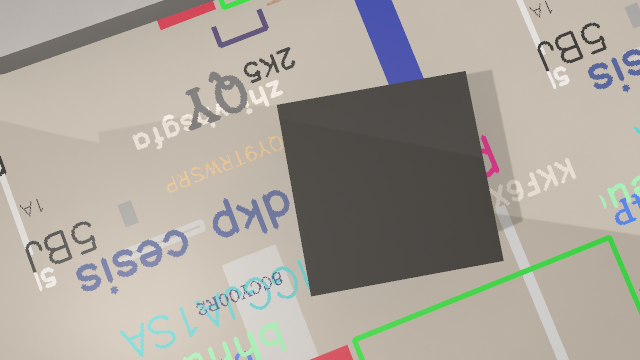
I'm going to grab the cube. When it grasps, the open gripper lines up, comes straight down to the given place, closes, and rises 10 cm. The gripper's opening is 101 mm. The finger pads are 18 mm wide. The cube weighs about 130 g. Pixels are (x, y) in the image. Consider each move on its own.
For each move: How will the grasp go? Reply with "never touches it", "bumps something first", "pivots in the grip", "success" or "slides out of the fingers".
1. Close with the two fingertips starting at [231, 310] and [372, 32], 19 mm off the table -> slides out of the fingers
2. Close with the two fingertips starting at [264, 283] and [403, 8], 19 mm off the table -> slides out of the fingers
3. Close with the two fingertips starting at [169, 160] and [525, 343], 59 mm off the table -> never touches it
